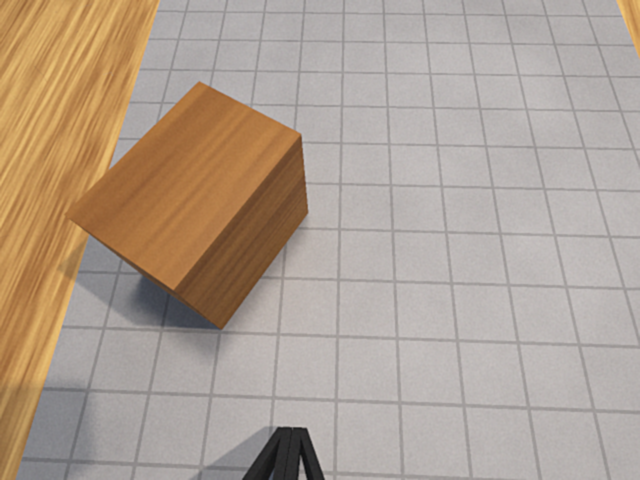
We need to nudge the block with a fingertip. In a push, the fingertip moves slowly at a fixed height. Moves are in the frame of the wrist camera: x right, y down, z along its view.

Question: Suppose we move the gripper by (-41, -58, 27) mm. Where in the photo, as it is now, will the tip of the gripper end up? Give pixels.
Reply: (182, 237)

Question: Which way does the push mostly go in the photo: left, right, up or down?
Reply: up

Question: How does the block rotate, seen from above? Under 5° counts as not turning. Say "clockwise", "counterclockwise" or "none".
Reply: clockwise
